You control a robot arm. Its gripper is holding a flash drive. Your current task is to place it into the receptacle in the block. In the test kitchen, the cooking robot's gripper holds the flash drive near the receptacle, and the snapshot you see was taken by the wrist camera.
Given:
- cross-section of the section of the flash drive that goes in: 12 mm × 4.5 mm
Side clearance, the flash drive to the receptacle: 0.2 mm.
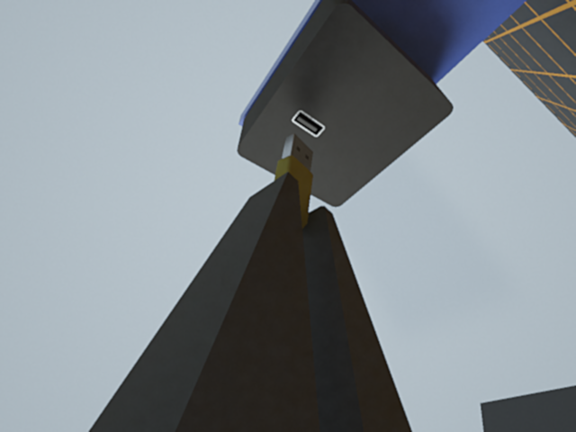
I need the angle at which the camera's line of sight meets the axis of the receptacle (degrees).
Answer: 30 degrees
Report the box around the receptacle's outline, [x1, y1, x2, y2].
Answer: [292, 111, 324, 135]
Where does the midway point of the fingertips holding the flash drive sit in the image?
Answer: (292, 203)
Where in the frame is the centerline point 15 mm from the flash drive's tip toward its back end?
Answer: (295, 174)
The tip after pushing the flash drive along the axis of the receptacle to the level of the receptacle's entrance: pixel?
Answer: (299, 130)
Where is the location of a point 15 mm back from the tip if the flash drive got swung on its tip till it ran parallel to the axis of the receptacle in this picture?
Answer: (300, 168)
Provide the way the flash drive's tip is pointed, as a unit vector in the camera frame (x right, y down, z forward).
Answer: [0.14, -0.84, 0.53]
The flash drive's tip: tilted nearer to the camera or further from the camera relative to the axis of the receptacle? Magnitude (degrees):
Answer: nearer, 11 degrees
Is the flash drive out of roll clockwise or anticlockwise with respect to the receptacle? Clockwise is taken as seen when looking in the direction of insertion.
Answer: clockwise
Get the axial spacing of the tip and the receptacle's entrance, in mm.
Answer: 10.6 mm
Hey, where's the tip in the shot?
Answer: (299, 144)
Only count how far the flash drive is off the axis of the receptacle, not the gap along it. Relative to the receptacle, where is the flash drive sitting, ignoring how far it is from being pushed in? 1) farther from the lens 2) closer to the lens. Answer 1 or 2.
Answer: 1
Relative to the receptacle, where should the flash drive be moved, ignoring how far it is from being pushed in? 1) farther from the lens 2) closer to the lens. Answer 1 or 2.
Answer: 2
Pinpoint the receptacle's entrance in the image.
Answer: (308, 123)
